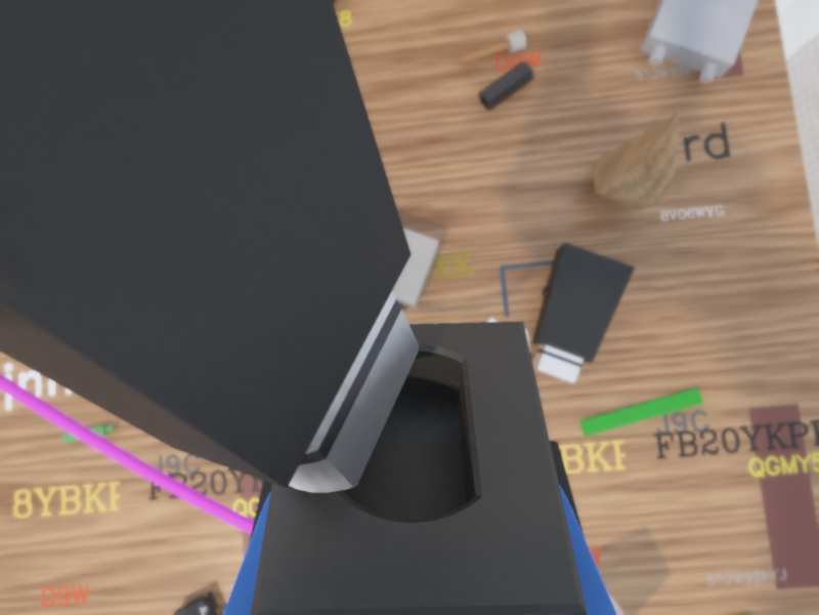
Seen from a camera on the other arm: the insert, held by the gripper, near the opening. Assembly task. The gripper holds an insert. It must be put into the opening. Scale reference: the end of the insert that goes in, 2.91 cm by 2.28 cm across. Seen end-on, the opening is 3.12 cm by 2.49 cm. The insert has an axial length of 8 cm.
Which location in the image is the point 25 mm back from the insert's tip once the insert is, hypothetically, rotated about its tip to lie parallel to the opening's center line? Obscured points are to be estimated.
x=323, y=290
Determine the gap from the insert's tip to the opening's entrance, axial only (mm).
7 mm
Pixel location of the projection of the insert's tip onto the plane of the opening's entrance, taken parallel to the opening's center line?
x=350, y=426
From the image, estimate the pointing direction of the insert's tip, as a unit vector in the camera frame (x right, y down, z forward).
[0.30, 0.64, 0.70]
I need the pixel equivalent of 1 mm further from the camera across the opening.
5.4
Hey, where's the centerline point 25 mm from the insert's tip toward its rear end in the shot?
x=265, y=298
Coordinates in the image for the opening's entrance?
x=412, y=421
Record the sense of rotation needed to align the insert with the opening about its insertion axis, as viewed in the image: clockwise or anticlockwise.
anticlockwise
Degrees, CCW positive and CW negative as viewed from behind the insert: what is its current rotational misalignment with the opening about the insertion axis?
-24°
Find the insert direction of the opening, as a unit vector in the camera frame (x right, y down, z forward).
[0.02, 0.68, 0.74]
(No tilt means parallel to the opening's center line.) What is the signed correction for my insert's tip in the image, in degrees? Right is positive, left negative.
-17°
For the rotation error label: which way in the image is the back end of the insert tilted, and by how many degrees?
Left, 17°
